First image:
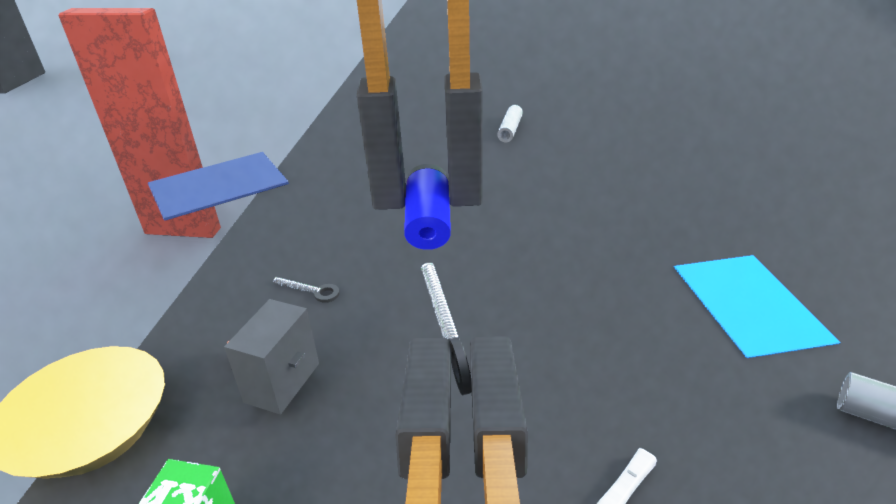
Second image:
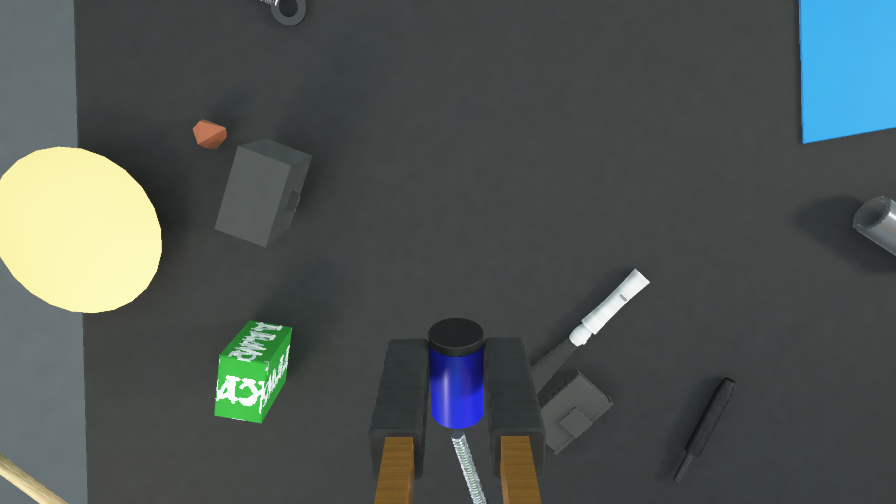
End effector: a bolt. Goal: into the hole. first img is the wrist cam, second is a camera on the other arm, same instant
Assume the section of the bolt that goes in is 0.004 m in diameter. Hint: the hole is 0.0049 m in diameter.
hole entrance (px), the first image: x=427, y=233
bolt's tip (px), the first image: x=427, y=267
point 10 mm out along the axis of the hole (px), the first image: x=427, y=257
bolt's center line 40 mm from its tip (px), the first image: x=464, y=380
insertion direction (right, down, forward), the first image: [-0.02, -0.73, 0.69]
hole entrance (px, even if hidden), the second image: x=457, y=410
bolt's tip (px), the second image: x=457, y=434
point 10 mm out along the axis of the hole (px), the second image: x=457, y=439
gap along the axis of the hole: 11.0 mm
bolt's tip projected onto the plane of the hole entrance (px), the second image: x=457, y=403
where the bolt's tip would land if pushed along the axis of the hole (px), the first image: x=427, y=240

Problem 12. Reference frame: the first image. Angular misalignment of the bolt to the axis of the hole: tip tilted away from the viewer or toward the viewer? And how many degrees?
away, 1°

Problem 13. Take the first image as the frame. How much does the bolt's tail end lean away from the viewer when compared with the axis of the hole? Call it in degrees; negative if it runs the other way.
-1

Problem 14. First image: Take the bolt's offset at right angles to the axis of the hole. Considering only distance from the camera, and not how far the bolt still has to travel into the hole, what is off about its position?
It is too far from the camera

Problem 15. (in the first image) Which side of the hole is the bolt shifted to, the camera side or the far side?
The far side, 2.9 mm.

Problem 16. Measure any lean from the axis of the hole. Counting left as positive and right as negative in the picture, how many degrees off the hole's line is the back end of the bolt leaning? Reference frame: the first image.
-13°

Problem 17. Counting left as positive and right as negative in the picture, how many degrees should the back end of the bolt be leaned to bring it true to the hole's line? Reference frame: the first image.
13°
